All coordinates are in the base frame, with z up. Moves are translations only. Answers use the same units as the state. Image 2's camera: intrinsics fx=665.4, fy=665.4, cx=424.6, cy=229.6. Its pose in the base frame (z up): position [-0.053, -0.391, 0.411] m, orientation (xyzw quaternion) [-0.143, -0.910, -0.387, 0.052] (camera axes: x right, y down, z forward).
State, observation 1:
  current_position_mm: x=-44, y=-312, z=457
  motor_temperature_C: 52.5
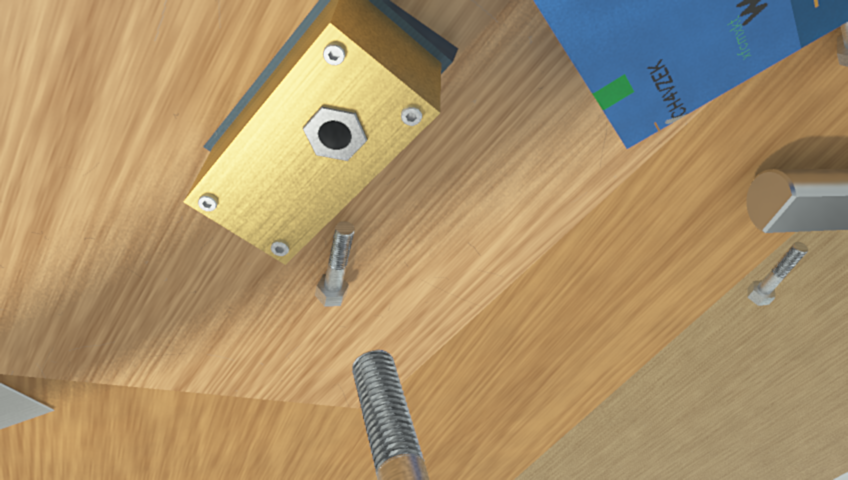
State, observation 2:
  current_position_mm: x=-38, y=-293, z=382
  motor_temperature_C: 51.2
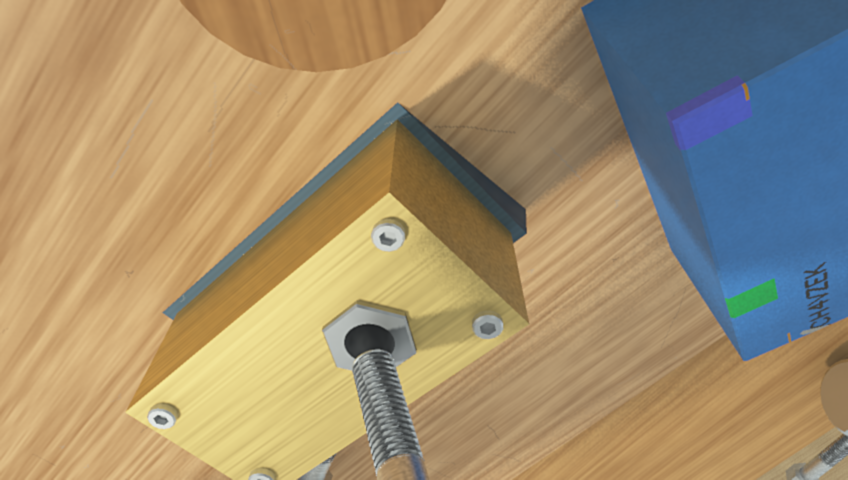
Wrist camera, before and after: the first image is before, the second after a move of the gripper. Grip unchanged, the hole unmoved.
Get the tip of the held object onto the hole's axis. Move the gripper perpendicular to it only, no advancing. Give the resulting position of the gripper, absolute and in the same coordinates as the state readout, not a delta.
x=-38, y=-295, z=381
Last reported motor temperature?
51.2 C
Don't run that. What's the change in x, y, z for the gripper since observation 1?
x=6, y=19, z=-75
